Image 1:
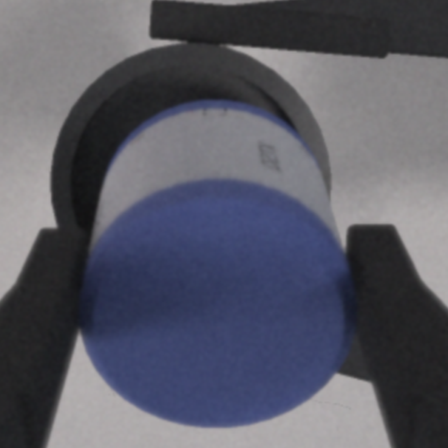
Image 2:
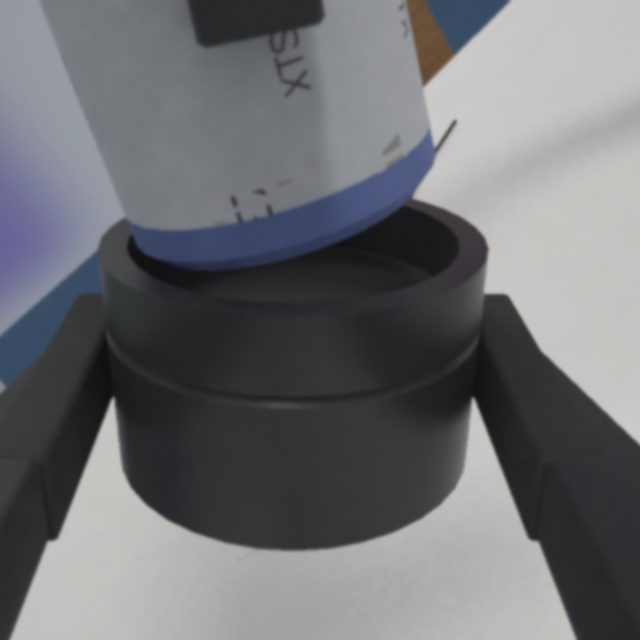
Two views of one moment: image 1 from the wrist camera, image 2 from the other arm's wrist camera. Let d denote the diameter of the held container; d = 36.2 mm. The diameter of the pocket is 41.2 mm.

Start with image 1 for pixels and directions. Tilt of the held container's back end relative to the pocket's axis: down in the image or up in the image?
Down

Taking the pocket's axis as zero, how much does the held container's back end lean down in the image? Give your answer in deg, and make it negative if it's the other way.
16

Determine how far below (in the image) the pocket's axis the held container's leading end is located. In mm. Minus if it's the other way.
1.0

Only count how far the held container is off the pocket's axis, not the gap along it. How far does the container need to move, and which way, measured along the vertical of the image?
1.0 mm toward the top

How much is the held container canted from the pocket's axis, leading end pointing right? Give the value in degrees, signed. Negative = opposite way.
-1

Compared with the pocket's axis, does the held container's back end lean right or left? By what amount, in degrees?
Right, 1°

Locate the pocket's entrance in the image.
(189, 189)

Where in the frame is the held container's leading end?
(212, 201)

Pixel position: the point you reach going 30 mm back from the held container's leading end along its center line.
(216, 300)

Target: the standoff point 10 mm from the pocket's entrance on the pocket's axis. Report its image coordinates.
(187, 200)

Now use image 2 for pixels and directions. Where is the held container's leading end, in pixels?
(287, 205)

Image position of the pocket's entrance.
(293, 237)

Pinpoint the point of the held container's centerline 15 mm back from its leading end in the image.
(249, 79)

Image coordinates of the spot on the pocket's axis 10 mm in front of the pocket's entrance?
(293, 157)

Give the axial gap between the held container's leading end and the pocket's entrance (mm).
5.4 mm

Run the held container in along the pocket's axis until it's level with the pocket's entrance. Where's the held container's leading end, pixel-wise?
(287, 248)

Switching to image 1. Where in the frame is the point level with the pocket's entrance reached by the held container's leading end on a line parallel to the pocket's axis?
(212, 195)
